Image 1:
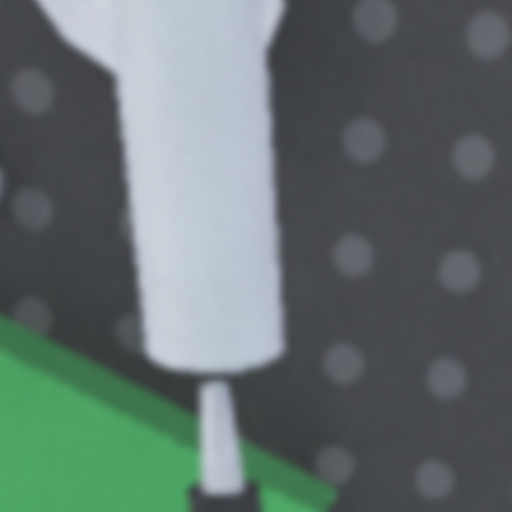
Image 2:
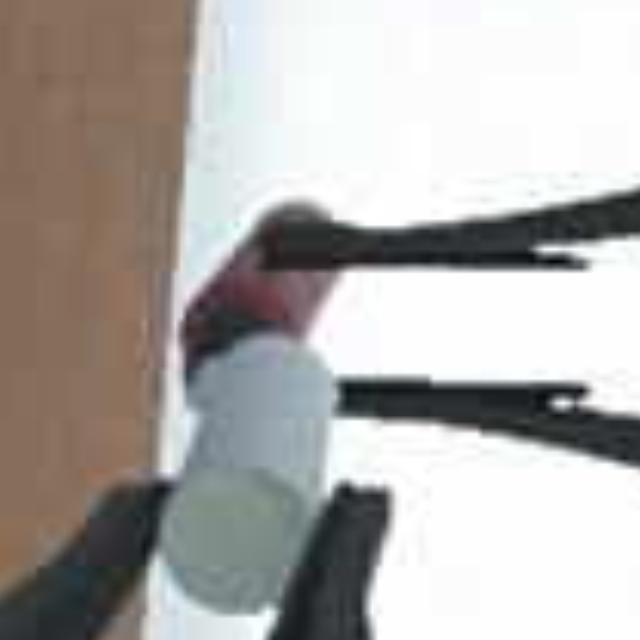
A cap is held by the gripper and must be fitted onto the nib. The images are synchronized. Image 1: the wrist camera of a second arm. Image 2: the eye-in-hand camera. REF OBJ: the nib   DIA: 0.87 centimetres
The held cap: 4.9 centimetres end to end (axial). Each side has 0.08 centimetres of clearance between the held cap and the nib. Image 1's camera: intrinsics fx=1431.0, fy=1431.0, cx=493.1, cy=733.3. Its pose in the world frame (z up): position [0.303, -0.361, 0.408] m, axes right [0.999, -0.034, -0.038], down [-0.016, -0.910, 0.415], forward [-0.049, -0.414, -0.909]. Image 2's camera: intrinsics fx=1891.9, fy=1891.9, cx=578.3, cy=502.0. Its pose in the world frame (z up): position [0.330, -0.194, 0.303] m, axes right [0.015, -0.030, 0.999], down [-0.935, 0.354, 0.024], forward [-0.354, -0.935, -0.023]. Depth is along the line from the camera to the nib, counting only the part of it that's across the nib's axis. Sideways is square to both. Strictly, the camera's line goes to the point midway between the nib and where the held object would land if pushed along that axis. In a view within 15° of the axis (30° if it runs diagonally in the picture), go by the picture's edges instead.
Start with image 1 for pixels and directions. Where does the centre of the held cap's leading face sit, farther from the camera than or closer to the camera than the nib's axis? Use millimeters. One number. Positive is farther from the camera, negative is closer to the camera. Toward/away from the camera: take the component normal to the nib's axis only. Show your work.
Image 1: leading end at (216, 352), nib at (214, 385)
Image 2: leading end at (275, 393), nib at (197, 402)
Let g be the gap along the axis, d the offset away from image 1's camera, and s the offset to the right in image 1
s ≈ 0.5 mm
In image 1 it looks 3.1 mm out along the axis: 0.98 g + 0.22 d = 3.1
In image 2 it looks 6.2 mm across the axis (right is positive): -0.67 d - 0.74 s = 6.2
Solving: g = 5.4 mm, d = -9.8 mm
Answer: -9.8
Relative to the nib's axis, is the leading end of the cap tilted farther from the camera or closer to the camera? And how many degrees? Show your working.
If it were straight, the cap would be seen about 79° from end-on
It's seen about 74° from end-on
Its back end leans 79 - 74 = 5° closer to the camera, so its leading end points farther from the camera
Answer: farther, 5°
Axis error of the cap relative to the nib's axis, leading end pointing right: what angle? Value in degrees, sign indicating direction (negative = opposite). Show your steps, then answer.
Leading end at (216, 352)
30 mm back along its center line: (186, 7)
If it were straight, that would be at (185, 6)
The difference has a component of 0.8 px right
At about 11.68 px/mm, that's 0.8 / 11.68 = 0.1 mm
Its back end leans asin(0.1 / 30) = 0° that way
Answer: 0
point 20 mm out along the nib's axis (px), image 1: (196, 182)
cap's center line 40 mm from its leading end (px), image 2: (247, 508)
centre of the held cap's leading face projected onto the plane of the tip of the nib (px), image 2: (282, 379)
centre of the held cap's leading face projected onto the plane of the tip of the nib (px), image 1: (220, 407)
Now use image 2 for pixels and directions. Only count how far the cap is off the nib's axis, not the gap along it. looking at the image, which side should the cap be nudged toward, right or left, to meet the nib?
left
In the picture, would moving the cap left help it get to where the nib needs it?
Yes
